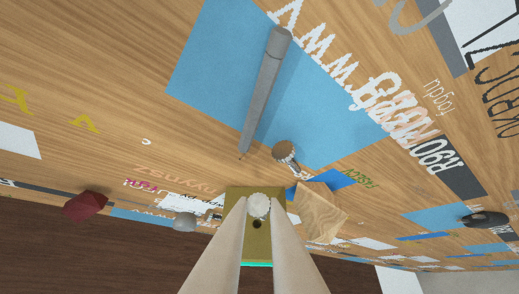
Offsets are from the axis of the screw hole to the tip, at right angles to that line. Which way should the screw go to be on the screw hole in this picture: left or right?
left
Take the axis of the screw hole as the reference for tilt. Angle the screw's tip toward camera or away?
toward
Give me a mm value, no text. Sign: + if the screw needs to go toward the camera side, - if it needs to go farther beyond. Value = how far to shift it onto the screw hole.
-2.5
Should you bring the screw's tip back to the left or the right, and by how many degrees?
The left, 5°
